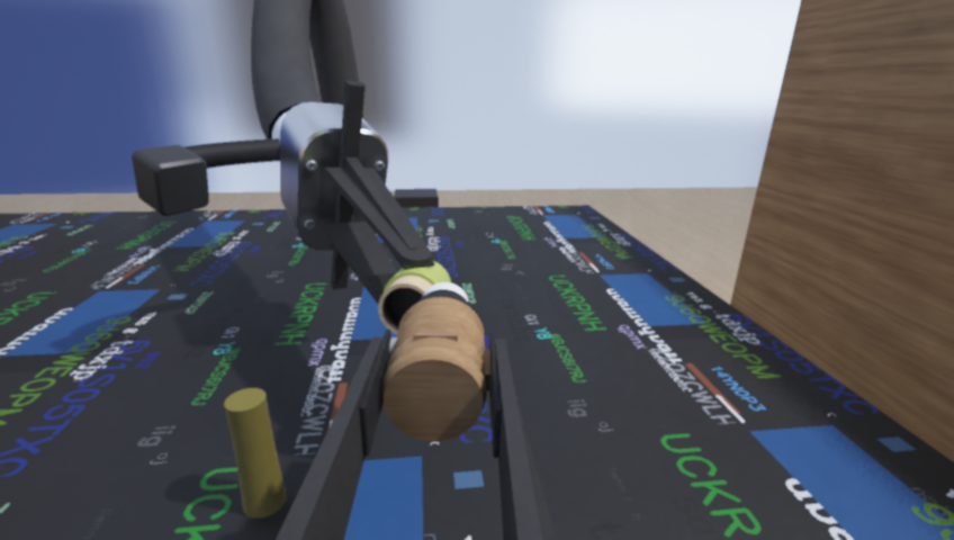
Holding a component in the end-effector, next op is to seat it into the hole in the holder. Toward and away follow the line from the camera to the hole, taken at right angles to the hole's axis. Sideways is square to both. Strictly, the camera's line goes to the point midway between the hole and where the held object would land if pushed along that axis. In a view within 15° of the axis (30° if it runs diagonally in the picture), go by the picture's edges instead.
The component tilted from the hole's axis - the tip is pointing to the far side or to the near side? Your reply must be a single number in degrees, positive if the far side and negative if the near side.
-1
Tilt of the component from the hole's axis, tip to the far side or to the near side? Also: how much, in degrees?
1 deg to the near side
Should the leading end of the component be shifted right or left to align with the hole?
Left
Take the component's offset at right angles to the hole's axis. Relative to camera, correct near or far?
Far
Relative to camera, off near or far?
Near
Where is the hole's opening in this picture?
(406, 310)
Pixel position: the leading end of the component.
(445, 303)
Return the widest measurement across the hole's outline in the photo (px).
46
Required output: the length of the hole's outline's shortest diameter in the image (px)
41
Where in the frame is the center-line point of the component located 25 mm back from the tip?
(440, 338)
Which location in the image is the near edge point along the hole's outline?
(417, 292)
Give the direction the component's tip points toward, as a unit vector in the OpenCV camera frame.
[-0.01, -0.37, 0.93]
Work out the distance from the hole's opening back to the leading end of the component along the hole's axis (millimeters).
5.2
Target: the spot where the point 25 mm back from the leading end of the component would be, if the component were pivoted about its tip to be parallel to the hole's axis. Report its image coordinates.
(430, 330)
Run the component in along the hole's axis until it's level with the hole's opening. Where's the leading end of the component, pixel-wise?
(447, 298)
